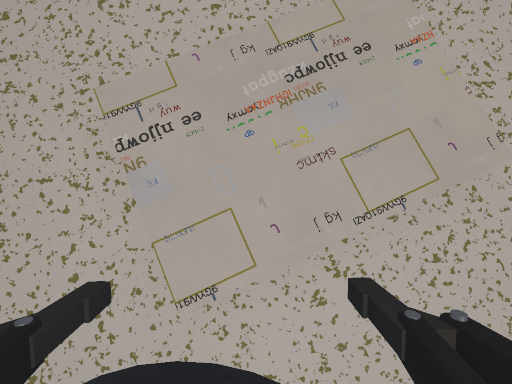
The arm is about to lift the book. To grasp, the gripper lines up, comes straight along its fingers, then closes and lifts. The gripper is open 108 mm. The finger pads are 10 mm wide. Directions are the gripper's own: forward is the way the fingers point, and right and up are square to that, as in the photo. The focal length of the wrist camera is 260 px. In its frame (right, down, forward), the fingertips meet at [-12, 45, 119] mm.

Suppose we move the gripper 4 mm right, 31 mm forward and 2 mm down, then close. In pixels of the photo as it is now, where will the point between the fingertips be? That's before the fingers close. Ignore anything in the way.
[241, 268]

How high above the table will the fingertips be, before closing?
8 mm

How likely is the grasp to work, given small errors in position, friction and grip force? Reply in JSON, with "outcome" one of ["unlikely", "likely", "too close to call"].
{"outcome": "unlikely"}

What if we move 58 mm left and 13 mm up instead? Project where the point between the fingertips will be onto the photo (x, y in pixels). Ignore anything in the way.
[100, 263]

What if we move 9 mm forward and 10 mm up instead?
[231, 262]
